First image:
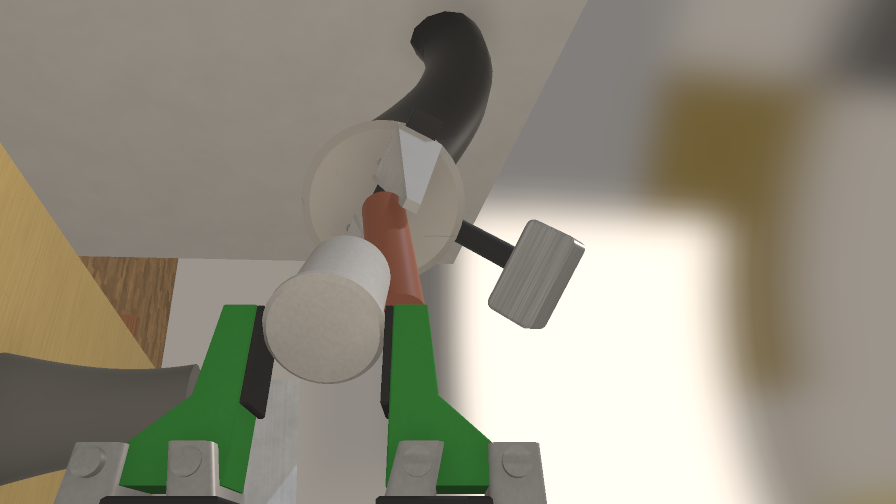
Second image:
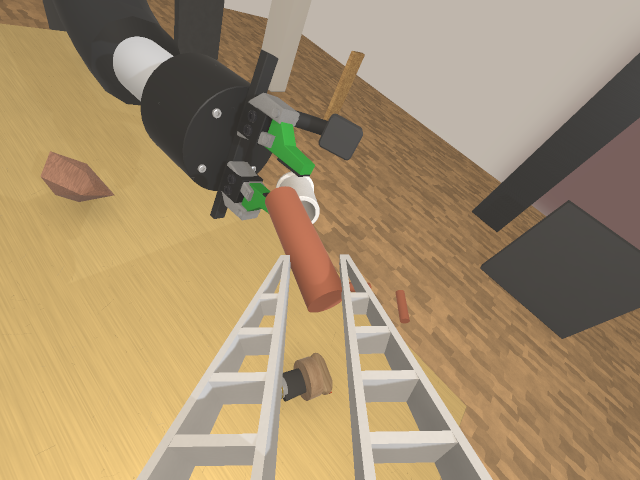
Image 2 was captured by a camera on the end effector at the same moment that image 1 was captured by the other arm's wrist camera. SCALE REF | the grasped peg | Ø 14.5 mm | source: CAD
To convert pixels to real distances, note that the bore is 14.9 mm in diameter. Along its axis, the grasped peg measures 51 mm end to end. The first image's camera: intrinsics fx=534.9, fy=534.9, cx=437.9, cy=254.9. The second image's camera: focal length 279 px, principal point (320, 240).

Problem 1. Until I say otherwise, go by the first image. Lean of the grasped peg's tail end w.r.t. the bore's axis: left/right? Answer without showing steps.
left

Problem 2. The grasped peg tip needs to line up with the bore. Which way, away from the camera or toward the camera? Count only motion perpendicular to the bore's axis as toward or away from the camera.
toward

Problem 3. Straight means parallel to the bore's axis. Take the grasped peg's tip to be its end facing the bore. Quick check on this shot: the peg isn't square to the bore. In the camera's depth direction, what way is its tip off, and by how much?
Away from the camera, 15°
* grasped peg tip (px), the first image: (398, 314)
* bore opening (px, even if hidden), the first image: (348, 275)
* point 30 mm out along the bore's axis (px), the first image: (365, 236)
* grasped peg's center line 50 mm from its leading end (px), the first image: (383, 211)
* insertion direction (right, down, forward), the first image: [0.00, 0.33, -0.94]
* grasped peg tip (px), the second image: (281, 199)
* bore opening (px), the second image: (301, 213)
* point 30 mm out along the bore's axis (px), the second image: (310, 250)
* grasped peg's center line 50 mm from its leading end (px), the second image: (327, 300)
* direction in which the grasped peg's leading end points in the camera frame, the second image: [-0.38, -0.76, 0.53]
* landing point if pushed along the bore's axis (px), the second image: (279, 185)
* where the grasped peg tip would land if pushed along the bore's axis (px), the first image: (394, 338)

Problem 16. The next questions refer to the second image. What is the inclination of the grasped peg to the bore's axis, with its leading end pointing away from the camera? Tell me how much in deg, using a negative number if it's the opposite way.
-18

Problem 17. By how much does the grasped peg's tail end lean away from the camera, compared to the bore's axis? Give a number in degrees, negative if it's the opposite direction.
18
